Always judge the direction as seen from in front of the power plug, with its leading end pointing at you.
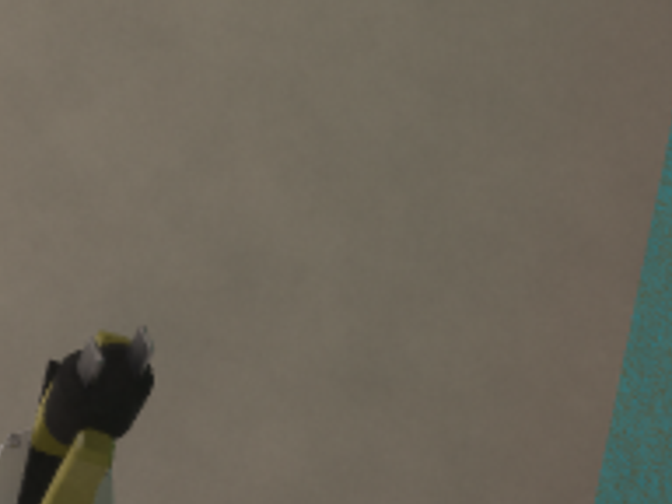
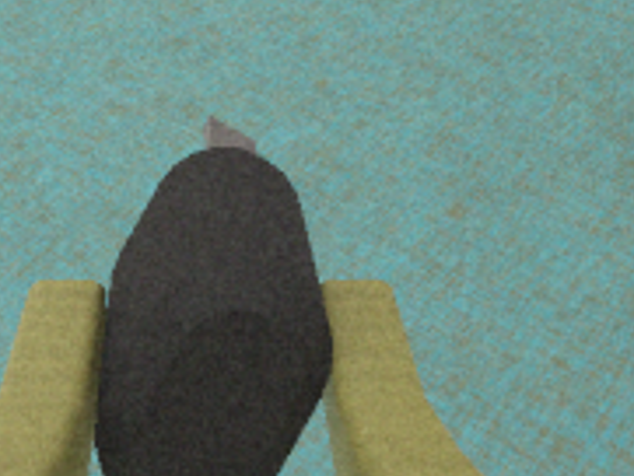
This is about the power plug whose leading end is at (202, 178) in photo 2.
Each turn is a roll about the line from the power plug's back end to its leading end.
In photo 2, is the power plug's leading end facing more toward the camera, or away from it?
Away
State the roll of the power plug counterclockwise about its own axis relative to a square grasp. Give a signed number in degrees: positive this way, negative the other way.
30.2
